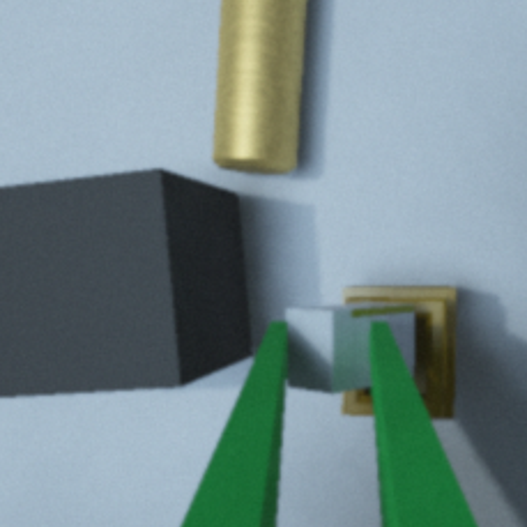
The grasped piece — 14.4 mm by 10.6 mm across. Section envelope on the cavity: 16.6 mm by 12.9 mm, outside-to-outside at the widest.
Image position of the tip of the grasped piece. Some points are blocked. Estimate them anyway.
x=392, y=338
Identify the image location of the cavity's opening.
x=393, y=358
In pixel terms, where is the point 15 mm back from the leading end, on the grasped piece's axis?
x=346, y=345
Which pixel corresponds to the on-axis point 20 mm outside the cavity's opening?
x=383, y=371
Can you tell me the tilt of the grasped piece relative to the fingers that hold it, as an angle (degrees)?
46
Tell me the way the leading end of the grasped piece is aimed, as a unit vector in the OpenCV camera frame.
[0.63, -0.05, 0.77]
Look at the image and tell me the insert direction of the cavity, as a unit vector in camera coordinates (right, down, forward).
[0.18, -0.06, 0.98]
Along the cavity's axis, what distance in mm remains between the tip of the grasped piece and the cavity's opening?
Can't tell exactly when looking along the axis: probably 0 to 14 mm. A side view would help.
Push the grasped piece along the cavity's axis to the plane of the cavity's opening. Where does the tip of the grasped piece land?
x=393, y=337
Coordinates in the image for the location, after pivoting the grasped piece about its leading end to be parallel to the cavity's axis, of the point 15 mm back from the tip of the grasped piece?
x=384, y=347
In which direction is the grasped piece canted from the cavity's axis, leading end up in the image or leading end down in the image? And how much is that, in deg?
0 deg
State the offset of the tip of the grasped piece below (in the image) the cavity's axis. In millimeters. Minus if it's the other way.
-4.2
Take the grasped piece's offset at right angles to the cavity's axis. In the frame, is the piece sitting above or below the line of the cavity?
Above
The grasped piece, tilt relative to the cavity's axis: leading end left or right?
Right
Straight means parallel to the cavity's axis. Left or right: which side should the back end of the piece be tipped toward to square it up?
Right
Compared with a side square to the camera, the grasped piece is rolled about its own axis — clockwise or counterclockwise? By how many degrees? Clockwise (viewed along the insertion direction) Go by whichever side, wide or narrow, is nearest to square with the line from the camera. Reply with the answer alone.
10 deg clockwise
